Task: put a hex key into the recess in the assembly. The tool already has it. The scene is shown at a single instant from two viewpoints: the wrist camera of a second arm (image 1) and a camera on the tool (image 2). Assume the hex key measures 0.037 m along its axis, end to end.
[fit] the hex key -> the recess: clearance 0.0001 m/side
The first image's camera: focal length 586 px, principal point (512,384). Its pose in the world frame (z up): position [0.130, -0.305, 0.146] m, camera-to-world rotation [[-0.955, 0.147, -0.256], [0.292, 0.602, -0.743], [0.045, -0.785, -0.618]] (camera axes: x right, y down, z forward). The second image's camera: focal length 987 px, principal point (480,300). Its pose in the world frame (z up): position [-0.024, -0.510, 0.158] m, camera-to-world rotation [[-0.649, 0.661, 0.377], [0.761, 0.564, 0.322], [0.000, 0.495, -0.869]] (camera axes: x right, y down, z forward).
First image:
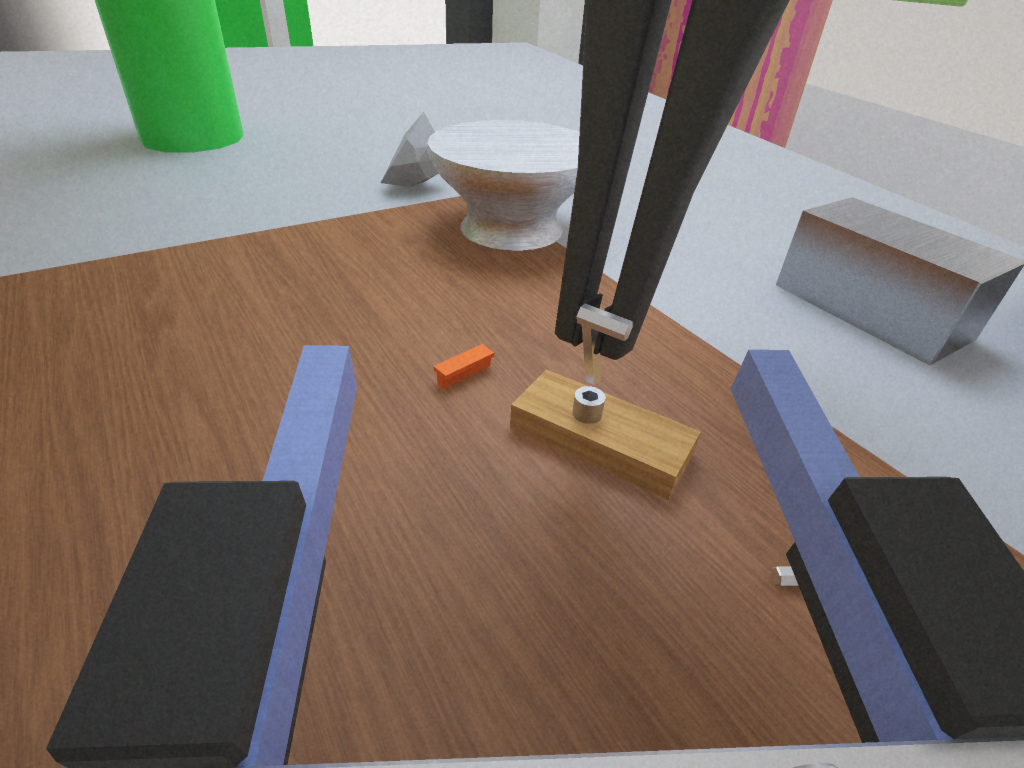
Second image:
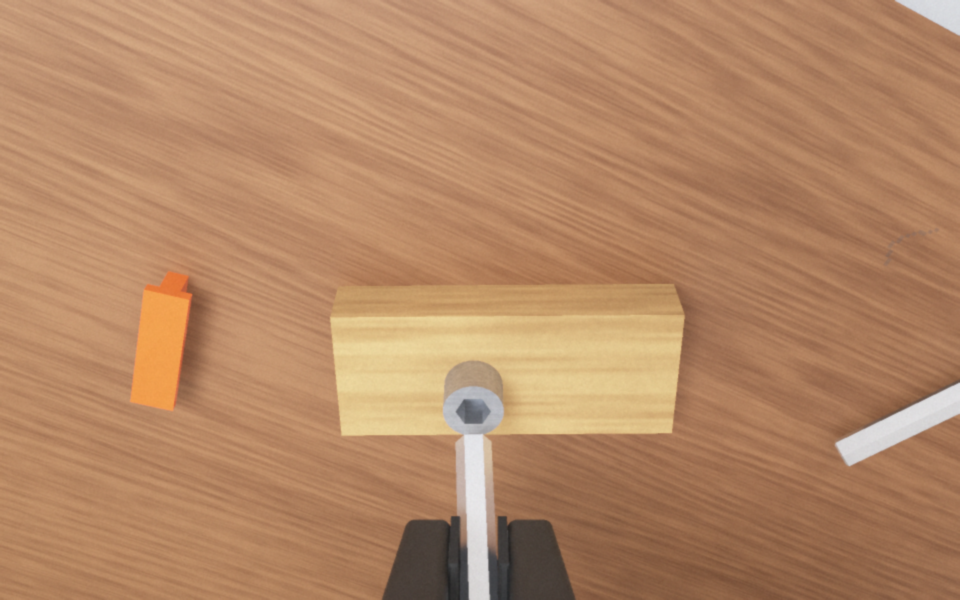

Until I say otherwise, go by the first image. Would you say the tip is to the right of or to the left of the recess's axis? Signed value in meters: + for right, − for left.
0.000

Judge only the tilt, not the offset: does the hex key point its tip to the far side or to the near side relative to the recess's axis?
Far side

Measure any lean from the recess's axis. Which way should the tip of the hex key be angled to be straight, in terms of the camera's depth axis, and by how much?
Toward the camera, 23.0°

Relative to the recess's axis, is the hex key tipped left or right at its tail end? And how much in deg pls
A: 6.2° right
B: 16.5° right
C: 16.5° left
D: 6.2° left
D

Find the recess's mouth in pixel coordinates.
(590,395)

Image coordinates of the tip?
(593,377)

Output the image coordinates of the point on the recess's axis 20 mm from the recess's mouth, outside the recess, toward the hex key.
(598,348)

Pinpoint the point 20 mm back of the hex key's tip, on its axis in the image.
(591,344)

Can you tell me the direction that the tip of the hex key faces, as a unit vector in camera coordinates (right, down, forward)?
[0.14, 0.50, 0.85]

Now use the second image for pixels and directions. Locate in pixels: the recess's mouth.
(473,411)

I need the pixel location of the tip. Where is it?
(473,440)

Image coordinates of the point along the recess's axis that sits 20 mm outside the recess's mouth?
(472,488)

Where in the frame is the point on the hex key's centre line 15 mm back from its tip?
(476,524)

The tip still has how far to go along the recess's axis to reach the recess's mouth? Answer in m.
0.008 m

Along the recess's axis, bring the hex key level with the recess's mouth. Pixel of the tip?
(473,411)

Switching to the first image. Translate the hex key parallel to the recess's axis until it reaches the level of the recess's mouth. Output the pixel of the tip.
(590,395)
